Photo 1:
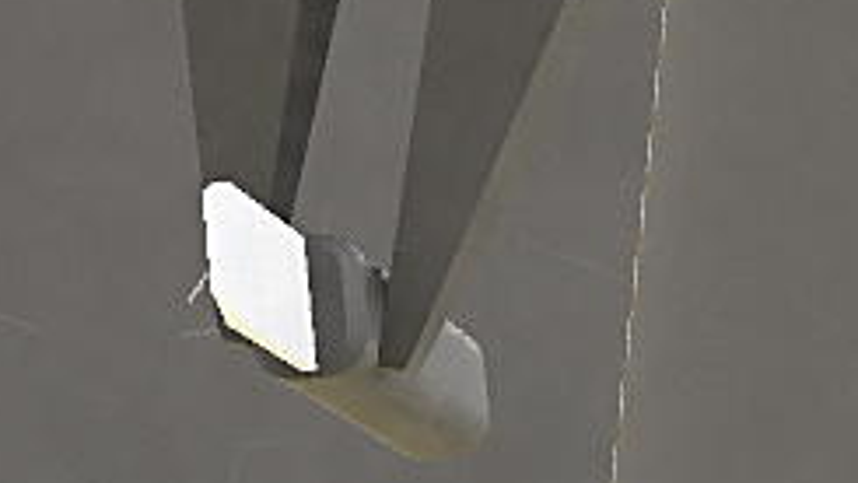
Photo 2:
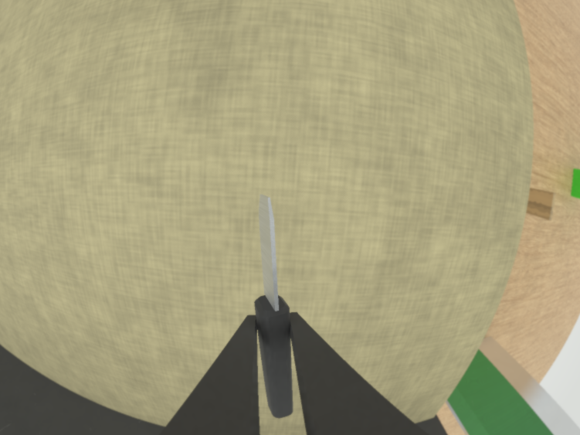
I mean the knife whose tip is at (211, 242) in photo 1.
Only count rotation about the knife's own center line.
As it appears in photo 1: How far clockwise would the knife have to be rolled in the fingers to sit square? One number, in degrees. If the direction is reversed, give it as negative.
16

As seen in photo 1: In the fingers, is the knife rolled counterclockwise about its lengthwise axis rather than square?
Yes

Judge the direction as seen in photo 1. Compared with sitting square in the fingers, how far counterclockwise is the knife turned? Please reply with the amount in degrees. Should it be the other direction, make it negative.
16

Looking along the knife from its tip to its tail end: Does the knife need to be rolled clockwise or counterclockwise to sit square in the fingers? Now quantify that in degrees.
Clockwise, 16°
